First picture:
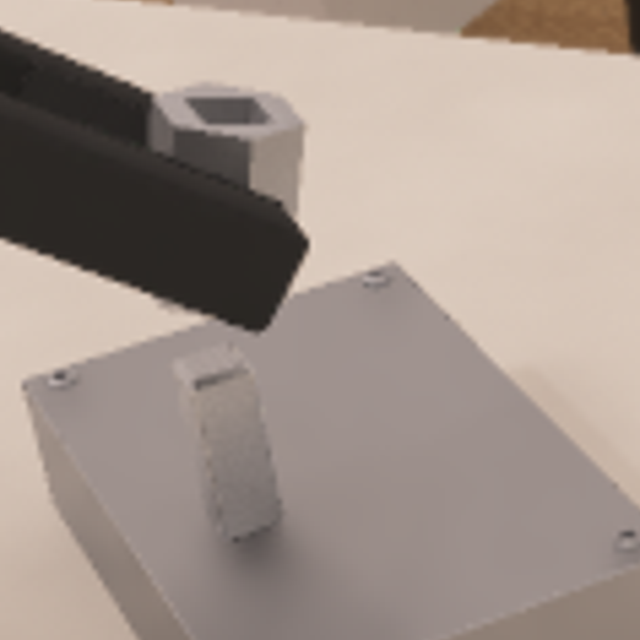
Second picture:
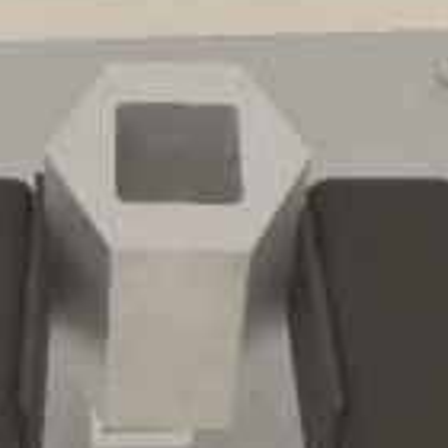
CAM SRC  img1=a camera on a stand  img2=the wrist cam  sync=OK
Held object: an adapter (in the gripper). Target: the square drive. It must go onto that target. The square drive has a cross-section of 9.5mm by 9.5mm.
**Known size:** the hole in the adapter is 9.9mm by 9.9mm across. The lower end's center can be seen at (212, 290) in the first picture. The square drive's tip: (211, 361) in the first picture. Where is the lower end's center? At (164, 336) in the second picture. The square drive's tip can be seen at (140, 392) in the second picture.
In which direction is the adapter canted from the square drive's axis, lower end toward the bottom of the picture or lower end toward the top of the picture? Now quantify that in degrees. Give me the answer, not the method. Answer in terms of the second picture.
16° down

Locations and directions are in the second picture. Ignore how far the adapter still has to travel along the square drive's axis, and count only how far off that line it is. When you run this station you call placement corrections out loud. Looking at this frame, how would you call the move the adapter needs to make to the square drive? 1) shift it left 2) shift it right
1

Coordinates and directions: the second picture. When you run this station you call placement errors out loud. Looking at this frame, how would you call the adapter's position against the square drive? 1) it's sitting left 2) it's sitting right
2

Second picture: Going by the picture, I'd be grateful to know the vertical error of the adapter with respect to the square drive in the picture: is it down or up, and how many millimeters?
Up, 2 mm

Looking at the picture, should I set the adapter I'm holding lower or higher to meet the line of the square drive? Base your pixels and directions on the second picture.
lower
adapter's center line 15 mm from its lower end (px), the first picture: (221, 191)
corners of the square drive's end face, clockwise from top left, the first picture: (175, 358), (228, 341), (246, 363), (193, 381)
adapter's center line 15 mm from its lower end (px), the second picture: (171, 239)
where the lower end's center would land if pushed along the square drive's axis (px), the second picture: (162, 372)
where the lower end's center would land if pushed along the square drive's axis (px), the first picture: (228, 363)
